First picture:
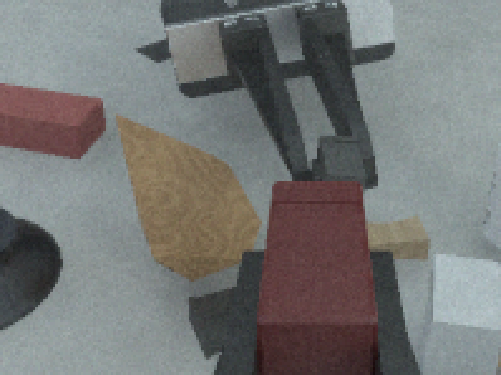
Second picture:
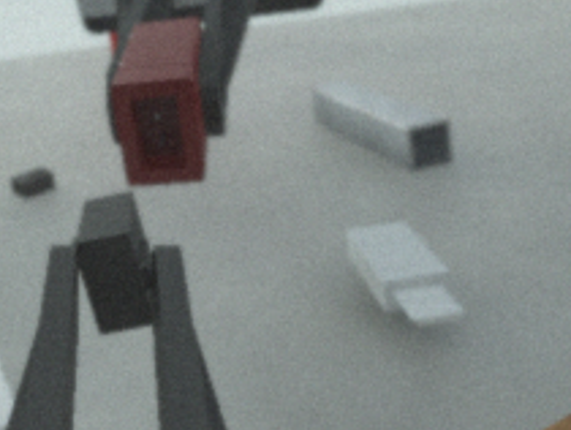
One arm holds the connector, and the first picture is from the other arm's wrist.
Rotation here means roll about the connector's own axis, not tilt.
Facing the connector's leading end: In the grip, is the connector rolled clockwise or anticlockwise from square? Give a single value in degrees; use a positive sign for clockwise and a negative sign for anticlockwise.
14.8
